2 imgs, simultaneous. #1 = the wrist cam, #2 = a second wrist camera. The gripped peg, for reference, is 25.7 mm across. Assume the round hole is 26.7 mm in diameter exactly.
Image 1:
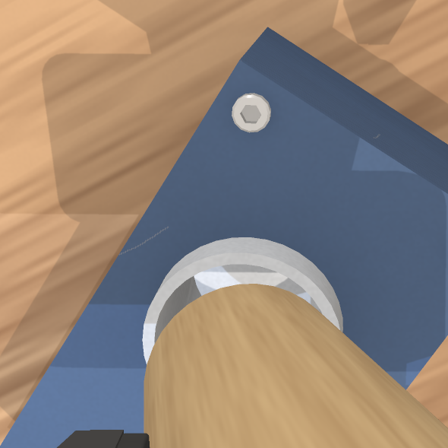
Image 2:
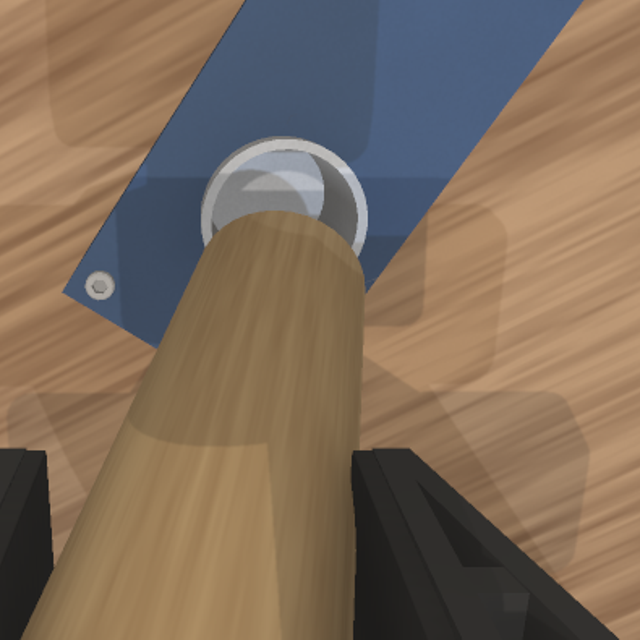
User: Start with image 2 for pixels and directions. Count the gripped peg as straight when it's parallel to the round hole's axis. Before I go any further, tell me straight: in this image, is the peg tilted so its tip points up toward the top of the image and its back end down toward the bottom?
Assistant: Yes
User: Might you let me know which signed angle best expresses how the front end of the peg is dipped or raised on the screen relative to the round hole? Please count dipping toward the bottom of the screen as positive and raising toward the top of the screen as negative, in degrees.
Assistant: -14°
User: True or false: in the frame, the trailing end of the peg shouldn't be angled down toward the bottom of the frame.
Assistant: True
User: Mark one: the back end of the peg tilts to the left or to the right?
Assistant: left
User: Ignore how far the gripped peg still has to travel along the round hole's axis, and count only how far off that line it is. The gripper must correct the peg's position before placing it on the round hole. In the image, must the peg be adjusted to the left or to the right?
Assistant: To the right
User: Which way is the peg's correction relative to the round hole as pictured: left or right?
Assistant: Right
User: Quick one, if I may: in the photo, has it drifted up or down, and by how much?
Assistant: Down, 5.1 mm
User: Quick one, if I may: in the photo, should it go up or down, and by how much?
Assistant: Up, 5.1 mm
